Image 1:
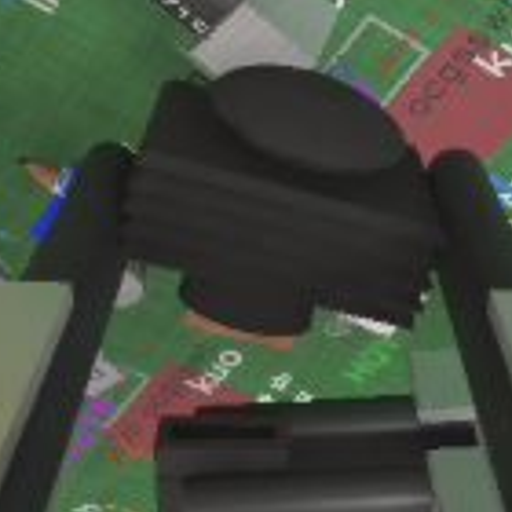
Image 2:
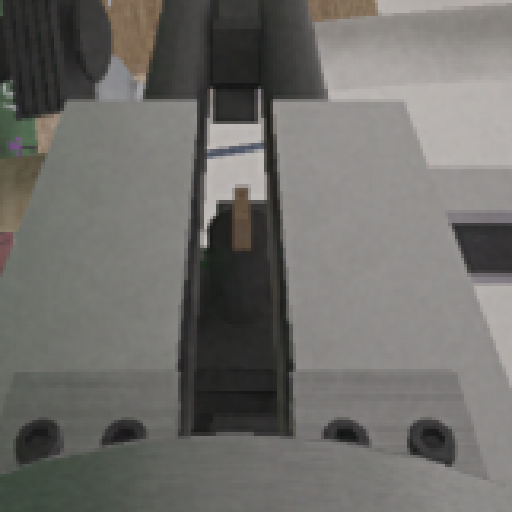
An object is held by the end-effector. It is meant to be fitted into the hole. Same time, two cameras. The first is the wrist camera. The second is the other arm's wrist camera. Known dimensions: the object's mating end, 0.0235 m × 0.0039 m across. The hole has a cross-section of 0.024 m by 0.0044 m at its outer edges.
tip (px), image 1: [236, 332]
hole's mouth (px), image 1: [223, 431]
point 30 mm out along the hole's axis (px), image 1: [222, 319]
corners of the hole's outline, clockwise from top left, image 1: [171, 424], [276, 425], [276, 439], [169, 438]
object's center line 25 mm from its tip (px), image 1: [269, 233]
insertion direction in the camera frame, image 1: [-0.02, 0.93, 0.37]
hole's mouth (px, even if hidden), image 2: [235, 91]
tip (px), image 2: [241, 201]
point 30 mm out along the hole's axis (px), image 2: [235, 201]
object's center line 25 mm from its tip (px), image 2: [241, 304]
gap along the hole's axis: 0.0279 m
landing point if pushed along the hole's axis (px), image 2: [242, 97]
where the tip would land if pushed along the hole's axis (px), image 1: [236, 437]

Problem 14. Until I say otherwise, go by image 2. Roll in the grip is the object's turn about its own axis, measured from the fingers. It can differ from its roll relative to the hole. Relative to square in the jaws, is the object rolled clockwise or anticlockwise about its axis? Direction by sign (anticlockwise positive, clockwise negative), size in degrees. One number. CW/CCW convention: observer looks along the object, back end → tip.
0

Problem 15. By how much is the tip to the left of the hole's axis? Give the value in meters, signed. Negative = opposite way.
-0.0016

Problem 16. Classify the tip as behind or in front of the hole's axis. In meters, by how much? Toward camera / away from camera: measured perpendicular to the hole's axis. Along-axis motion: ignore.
0.0030 m in front

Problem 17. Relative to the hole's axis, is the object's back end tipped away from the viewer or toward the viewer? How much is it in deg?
16° toward

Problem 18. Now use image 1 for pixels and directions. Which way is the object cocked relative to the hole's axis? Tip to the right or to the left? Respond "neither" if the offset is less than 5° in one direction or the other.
left

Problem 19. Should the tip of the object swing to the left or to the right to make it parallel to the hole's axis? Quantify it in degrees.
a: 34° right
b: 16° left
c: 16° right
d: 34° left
c
